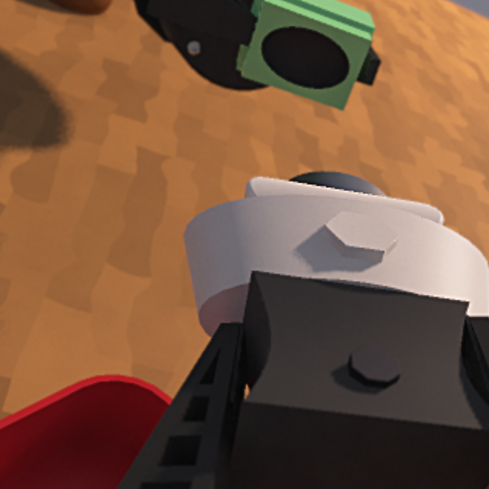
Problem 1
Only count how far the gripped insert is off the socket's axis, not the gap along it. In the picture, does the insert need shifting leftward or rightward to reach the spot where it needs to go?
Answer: It needs shifting leftward.
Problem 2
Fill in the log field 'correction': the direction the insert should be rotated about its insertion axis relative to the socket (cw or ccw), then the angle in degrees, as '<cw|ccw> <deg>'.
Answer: cw 9.0
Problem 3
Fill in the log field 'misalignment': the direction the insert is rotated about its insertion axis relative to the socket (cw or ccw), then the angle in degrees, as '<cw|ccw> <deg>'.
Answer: ccw 9.0
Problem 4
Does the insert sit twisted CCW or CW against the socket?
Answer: It sits twisted 9.0° CCW.
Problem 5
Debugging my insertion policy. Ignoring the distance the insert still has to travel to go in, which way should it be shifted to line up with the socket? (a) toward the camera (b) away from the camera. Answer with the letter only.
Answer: a
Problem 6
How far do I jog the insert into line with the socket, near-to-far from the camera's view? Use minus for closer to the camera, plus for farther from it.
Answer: -8.2 mm
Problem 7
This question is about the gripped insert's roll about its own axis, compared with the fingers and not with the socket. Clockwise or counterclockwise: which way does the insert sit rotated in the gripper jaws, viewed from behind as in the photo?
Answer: Clockwise
